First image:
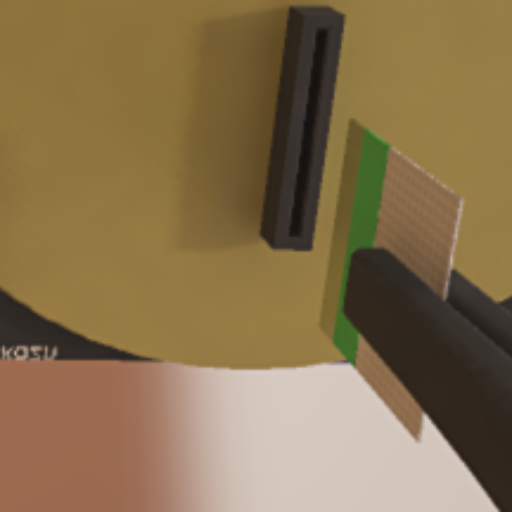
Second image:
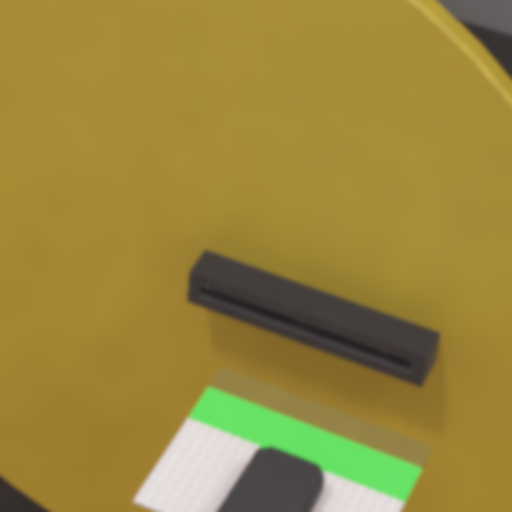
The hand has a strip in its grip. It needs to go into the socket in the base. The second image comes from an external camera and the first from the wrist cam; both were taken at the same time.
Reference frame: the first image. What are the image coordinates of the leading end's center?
[335, 225]
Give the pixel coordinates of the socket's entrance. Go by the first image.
[308, 136]
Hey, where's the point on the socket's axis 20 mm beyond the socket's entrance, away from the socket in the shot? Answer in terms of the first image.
[379, 194]
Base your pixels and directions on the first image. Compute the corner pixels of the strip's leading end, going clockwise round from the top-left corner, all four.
[348, 123], [352, 123], [323, 321], [319, 321]
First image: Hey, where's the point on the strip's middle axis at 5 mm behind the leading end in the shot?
[353, 242]
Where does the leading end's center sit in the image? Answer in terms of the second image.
[324, 407]
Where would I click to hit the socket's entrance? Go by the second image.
[303, 328]
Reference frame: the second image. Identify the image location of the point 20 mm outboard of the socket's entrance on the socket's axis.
[240, 428]
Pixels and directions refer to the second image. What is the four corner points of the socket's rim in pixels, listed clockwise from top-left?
[201, 287], [410, 363], [409, 371], [200, 295]
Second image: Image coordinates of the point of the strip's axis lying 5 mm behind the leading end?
[309, 433]
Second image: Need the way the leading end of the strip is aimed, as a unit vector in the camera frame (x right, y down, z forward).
[0.50, -0.49, 0.72]
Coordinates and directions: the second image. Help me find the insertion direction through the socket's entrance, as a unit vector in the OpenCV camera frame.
[0.50, -0.49, 0.72]
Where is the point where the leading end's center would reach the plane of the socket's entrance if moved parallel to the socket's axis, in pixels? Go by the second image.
[358, 350]
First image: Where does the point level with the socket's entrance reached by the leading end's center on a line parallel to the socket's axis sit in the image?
[299, 190]
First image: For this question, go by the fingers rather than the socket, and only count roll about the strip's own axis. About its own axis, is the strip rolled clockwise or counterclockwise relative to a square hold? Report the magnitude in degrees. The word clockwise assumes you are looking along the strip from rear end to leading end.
0°
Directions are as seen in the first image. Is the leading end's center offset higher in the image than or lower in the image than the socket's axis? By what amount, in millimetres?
7 mm lower
